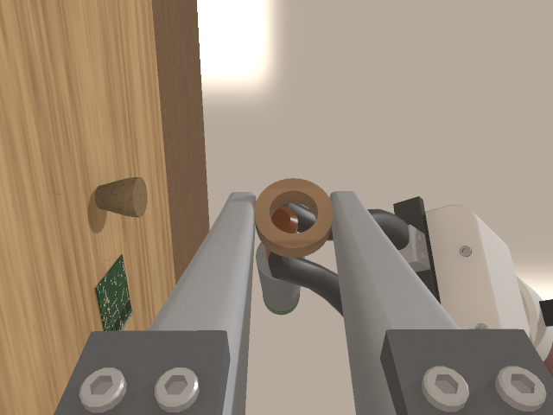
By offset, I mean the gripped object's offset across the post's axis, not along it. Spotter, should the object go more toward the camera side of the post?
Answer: No
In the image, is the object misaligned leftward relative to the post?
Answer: No
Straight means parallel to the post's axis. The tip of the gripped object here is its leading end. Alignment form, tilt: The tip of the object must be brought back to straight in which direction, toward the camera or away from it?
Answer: The tip must be brought back 4° away from the camera.
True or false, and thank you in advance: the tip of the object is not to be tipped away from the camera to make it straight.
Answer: False
